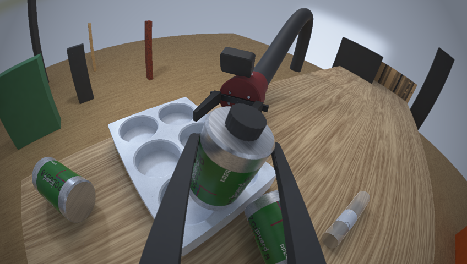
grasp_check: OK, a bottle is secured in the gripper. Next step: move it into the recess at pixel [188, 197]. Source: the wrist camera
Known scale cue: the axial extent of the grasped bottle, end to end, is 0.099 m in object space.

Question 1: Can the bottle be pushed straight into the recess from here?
No. Tilt the bottle's top 11° left, pivoting on its leading end. Shift the bottle 25.6 mm left and 10.5 mm toward the camera. Then slide it straight in.
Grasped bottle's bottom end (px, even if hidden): (212, 187)
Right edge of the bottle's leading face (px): (235, 190)
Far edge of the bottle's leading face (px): (212, 168)
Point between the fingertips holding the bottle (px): (235, 139)
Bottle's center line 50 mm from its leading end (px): (227, 159)
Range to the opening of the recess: 19.5 cm
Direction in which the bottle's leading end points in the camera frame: [-0.34, 0.72, 0.61]
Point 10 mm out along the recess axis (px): (187, 192)
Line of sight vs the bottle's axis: 34°
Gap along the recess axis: 5.0 mm
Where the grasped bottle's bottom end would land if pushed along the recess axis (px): (212, 189)
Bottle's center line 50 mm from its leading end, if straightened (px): (216, 156)
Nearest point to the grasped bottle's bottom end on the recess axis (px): (187, 195)
